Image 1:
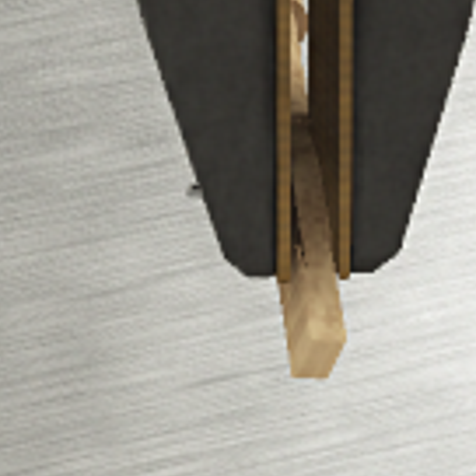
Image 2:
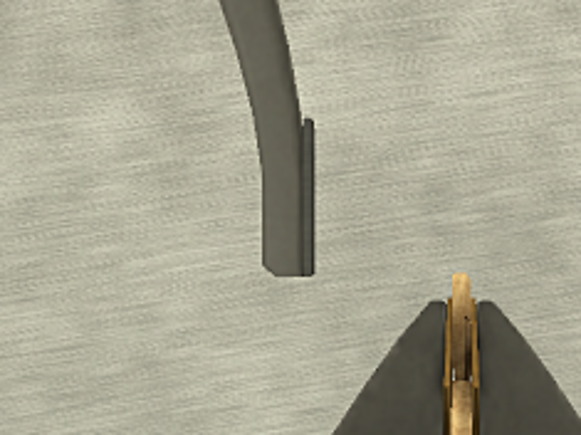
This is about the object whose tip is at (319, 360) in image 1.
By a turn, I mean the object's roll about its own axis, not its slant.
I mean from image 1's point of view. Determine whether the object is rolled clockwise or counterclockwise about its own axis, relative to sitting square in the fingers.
clockwise

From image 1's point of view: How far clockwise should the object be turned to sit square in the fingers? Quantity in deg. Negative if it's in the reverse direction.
-11
